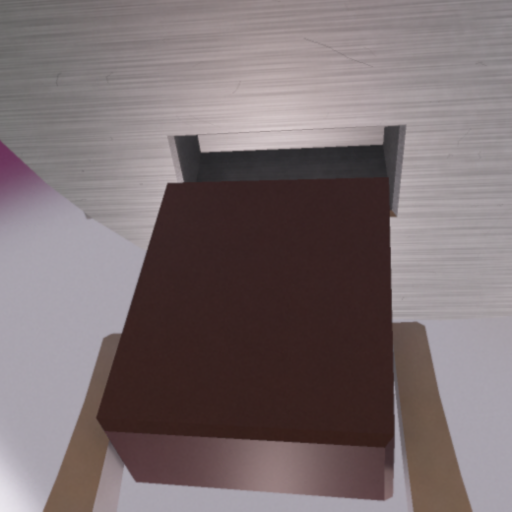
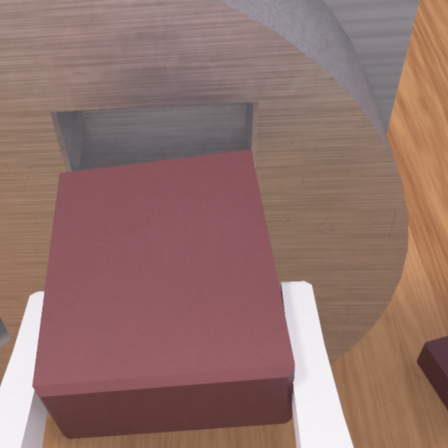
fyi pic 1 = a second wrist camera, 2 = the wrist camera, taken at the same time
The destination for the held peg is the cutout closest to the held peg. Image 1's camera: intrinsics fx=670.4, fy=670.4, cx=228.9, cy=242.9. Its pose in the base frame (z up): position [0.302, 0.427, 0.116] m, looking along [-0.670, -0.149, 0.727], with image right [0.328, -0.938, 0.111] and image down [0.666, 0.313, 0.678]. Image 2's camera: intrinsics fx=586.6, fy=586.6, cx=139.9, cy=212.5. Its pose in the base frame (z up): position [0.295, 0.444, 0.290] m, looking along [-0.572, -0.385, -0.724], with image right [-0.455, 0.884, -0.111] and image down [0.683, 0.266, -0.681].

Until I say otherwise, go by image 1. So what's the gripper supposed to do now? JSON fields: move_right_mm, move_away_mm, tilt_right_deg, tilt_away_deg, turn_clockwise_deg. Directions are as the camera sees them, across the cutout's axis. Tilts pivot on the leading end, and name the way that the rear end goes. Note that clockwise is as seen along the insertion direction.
{"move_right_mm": 1.1, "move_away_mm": 1.4, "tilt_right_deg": 4, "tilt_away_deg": 0, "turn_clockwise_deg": 3}
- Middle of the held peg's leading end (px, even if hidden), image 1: (280, 212)
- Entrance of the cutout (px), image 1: (287, 178)
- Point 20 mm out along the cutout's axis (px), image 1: (285, 254)
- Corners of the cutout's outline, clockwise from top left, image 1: (173, 139), (400, 129), (392, 213), (190, 219)
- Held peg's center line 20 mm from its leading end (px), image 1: (269, 298)
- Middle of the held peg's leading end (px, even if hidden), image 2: (159, 189)
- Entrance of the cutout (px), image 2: (156, 149)
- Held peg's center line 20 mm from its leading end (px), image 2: (162, 264)
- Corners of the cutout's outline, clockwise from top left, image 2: (55, 115), (253, 105), (250, 181), (74, 186)
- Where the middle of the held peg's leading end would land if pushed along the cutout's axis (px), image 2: (162, 154)
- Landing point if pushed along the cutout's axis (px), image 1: (281, 172)

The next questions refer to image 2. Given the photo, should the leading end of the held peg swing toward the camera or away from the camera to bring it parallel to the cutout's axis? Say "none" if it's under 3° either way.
none
